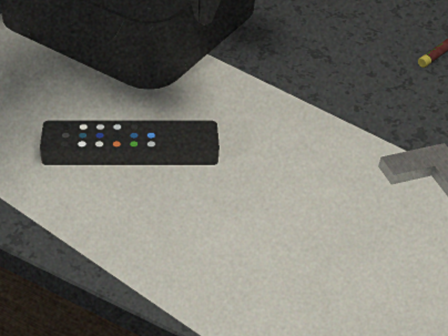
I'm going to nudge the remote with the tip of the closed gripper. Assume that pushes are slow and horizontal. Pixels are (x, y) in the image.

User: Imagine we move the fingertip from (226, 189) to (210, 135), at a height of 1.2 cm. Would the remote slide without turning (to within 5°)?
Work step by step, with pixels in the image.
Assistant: In the image, it goes mostly up.
The center of mass is at (129, 142).
The push's line passes right of the center of mass.
Pushing up, right of the center of mass, turns it counterclockwise.
Answer: No.
